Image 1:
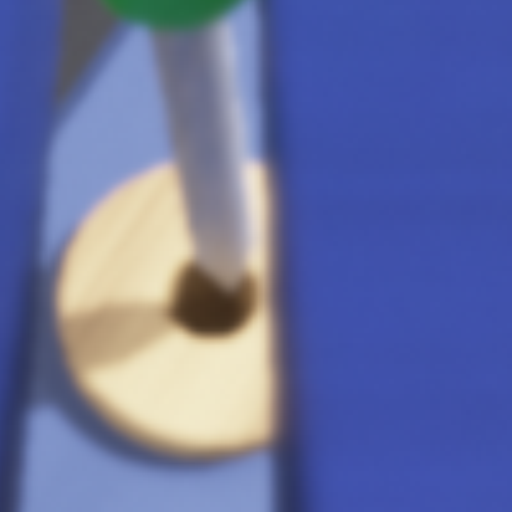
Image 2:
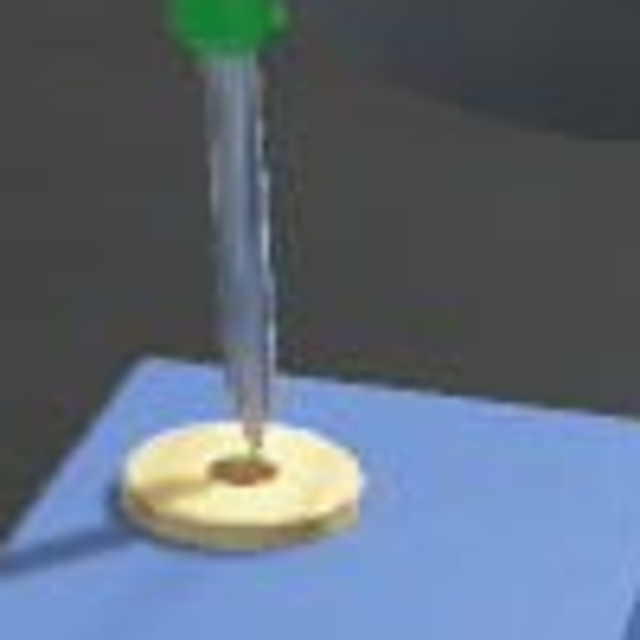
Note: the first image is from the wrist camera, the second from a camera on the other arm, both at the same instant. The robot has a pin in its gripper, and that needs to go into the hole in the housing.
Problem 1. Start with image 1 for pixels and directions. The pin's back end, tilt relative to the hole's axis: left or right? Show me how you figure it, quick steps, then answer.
Tip at (230, 287)
30 mm back along its center line: (185, 11)
If it were straight, that would be at (236, 27)
The difference has a component of 50.8 px left
At about 20.42 px/mm, that's 50.8 / 20.42 = 2.5 mm
Its back end leans asin(2.5 / 30) = 5° that way, so its tip points right
Final answer: Left
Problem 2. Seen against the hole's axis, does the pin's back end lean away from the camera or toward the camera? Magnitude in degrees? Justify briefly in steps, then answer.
Tip at (230, 287)
30 mm back along its center line: (185, 11)
If it were straight, that would be at (236, 27)
The difference has a component of 16.9 px away from the camera
At about 17.51 px/mm, that's 16.9 / 17.51 = 1.0 mm
Its back end leans asin(1.0 / 30) = 2° that way, so its tip points toward the camera
Final answer: Away, 2°
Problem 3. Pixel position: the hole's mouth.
(211, 294)
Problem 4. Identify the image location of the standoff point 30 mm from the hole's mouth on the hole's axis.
(213, 39)
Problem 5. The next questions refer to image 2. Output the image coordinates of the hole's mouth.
(241, 469)
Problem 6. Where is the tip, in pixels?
(255, 454)
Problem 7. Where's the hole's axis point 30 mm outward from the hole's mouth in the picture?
(252, 99)
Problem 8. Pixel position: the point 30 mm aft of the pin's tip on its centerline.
(231, 83)
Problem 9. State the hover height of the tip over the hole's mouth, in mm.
1.1 mm
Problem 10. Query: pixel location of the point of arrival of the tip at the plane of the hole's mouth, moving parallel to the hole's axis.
(255, 467)
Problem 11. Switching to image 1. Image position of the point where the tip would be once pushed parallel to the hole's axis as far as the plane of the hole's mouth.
(230, 294)
